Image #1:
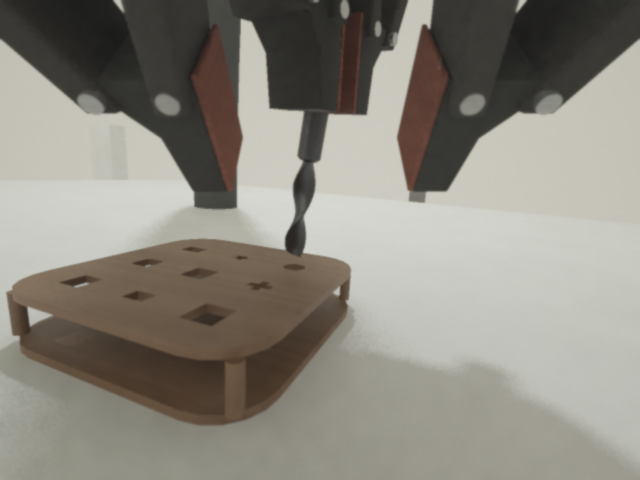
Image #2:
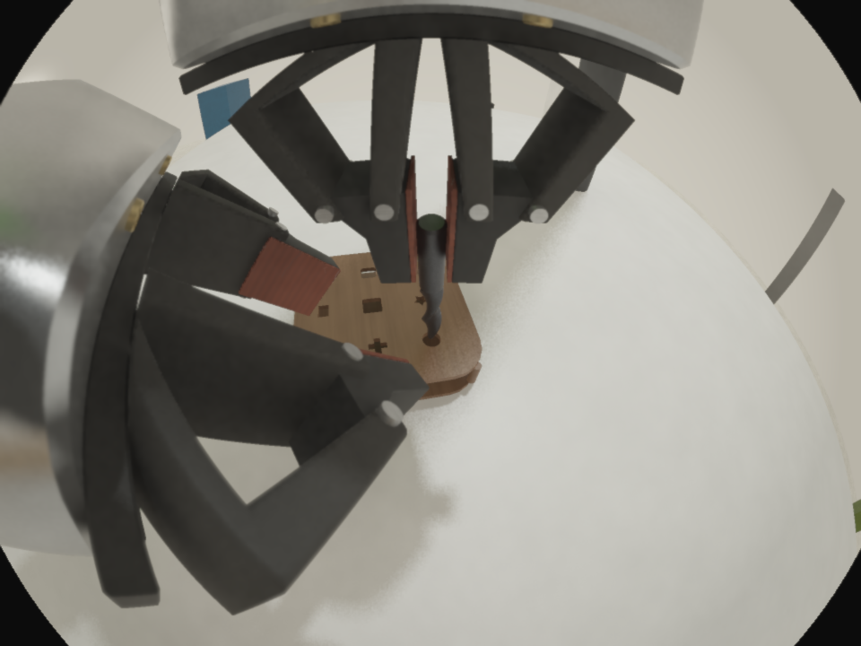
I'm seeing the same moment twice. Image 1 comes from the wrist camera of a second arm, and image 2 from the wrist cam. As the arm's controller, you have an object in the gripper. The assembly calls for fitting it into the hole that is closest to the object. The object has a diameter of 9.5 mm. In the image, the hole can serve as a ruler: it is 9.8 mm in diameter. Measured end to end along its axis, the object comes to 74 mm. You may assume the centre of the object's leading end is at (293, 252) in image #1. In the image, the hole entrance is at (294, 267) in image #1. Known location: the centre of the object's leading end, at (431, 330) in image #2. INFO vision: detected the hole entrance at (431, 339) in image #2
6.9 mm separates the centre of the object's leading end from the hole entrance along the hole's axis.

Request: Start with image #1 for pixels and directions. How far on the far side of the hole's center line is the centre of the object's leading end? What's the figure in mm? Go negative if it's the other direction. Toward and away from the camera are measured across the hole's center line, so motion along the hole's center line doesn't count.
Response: 0

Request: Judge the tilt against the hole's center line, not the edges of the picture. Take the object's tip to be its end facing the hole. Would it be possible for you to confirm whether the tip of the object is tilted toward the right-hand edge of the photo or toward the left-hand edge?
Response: It is tilted toward the left-hand edge.

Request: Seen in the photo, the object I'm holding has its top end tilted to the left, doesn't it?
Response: No

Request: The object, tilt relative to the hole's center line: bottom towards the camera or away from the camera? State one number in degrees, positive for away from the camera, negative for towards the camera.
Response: 12

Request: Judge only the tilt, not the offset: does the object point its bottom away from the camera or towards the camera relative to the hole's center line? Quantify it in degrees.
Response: away, 12°

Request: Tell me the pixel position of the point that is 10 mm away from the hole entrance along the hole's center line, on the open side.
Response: (295, 245)

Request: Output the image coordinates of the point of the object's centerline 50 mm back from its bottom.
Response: (312, 136)

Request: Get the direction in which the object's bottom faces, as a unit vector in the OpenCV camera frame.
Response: [-0.18, 0.90, 0.39]

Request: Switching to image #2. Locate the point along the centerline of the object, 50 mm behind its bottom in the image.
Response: (431, 270)

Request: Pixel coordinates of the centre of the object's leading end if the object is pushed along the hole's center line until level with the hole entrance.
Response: (430, 338)

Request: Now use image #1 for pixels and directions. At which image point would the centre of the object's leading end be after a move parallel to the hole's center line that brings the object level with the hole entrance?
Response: (292, 267)
